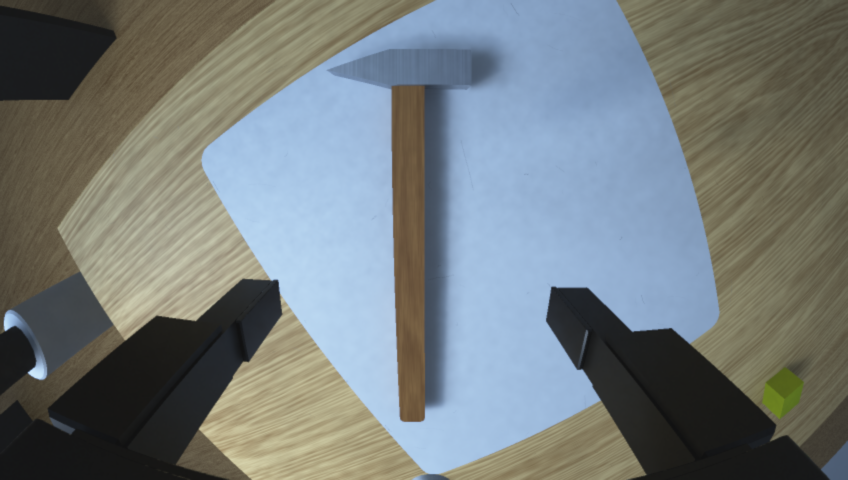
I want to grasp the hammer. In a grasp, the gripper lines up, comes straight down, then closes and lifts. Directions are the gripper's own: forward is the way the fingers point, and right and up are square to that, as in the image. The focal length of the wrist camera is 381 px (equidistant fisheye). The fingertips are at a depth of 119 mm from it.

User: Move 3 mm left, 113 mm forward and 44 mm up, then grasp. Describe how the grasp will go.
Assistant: It's held firmly, and lifts cleanly.

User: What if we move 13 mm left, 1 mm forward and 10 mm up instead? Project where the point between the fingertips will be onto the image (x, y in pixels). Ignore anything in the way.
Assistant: (373, 272)

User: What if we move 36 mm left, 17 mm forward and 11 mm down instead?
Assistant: (317, 306)
